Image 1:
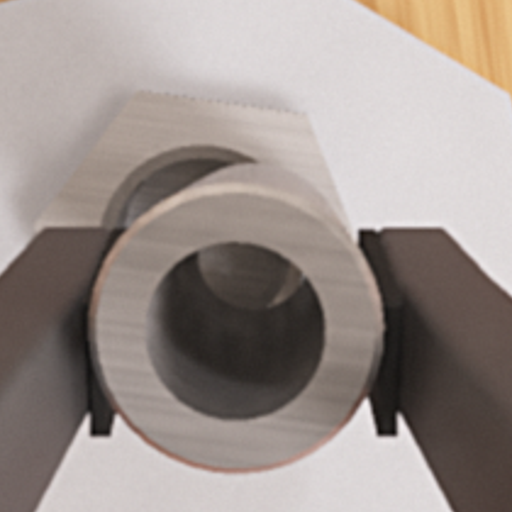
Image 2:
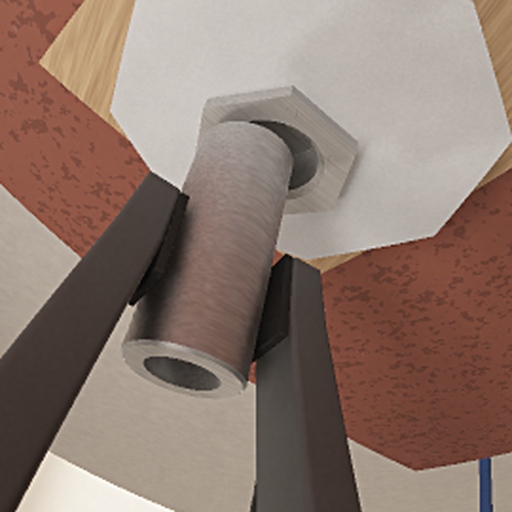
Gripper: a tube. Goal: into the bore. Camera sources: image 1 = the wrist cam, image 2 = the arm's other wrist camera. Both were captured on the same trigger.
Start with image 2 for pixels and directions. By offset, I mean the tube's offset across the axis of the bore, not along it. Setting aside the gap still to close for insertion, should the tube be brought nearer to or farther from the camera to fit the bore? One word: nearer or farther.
farther
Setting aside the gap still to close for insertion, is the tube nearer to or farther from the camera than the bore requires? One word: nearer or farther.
nearer
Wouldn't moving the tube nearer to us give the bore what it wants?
No
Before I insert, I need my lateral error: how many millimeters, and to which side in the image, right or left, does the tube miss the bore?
7.1 mm, left
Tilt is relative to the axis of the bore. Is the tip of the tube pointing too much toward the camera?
Yes
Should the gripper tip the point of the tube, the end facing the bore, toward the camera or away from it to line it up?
Away from it
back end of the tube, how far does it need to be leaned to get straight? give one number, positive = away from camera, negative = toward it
-1.9°
